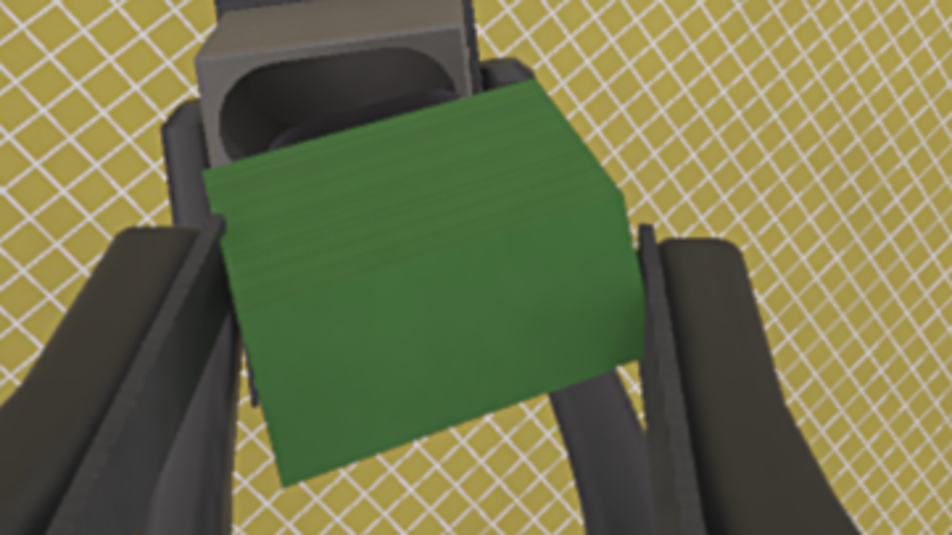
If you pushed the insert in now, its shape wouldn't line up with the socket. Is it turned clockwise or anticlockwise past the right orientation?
It's turned anticlockwise past it.
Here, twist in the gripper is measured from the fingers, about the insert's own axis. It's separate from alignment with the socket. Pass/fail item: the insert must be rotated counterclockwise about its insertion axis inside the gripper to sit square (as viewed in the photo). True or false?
False
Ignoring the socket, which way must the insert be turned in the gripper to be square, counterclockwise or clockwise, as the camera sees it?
It must be turned clockwise in the gripper.
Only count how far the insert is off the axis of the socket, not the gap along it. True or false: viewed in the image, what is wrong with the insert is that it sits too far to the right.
True
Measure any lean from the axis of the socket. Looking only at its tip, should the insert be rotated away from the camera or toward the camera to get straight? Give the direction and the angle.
Toward the camera, 8°
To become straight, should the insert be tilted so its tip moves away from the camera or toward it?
It should be tilted so its tip moves toward the camera.
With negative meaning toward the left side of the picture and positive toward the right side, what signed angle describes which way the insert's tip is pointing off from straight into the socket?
-9°
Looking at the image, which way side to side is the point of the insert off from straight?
Left
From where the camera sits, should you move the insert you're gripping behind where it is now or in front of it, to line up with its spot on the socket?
In front
